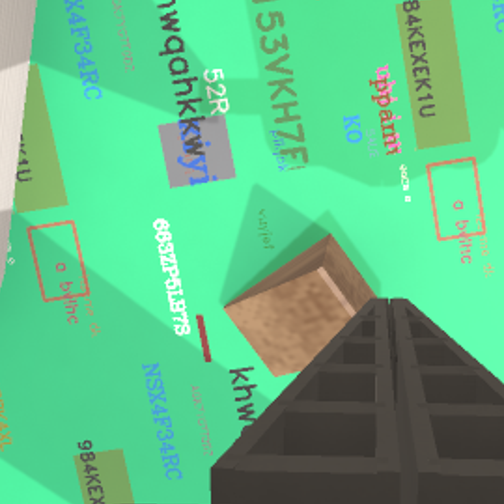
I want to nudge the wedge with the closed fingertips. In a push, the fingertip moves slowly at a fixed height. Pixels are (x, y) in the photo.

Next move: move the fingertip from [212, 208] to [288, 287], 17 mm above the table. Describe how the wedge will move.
It slides along with almost no turn.
